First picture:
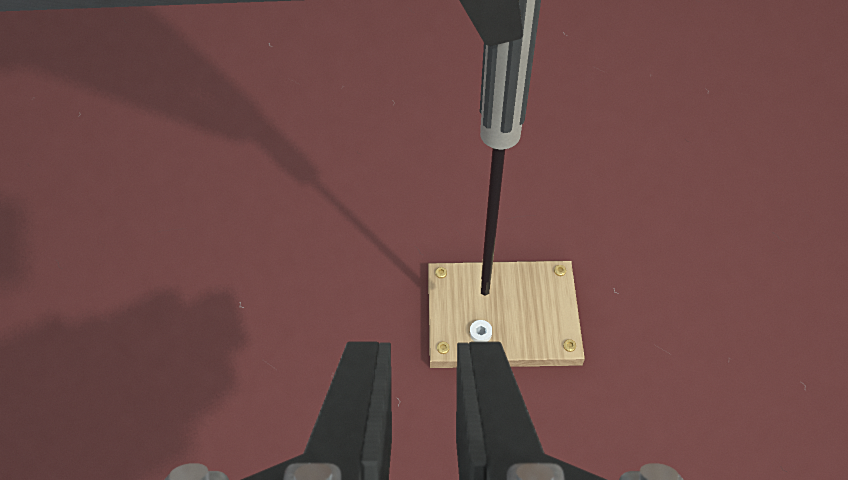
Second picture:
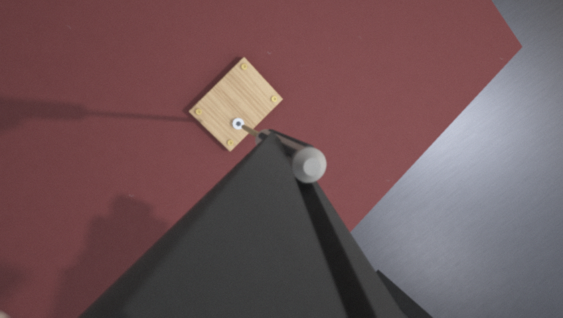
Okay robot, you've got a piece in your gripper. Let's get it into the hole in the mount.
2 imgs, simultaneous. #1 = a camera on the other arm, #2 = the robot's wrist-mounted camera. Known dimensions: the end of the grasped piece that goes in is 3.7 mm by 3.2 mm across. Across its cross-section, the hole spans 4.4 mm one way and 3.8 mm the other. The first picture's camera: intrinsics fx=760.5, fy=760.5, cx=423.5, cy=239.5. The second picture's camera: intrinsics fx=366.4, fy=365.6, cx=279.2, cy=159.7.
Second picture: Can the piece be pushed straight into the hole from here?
Yes. It's lined up and straight, so guide it straight in.
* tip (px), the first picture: (484, 291)
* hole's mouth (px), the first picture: (481, 329)
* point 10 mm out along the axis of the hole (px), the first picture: (482, 318)
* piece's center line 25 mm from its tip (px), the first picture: (488, 255)
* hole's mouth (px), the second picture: (238, 123)
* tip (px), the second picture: (243, 126)
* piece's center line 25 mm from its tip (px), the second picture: (248, 129)
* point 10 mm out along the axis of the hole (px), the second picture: (239, 124)
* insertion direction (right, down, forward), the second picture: [-0.23, -0.17, 0.96]
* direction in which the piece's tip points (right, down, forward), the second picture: [-0.22, -0.16, 0.96]
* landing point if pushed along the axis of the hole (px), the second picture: (238, 123)
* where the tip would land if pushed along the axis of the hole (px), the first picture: (481, 329)
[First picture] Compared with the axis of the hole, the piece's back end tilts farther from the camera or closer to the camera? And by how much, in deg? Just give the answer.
0°
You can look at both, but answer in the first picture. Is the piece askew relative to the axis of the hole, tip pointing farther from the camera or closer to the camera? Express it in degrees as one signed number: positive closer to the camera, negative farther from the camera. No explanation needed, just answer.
0
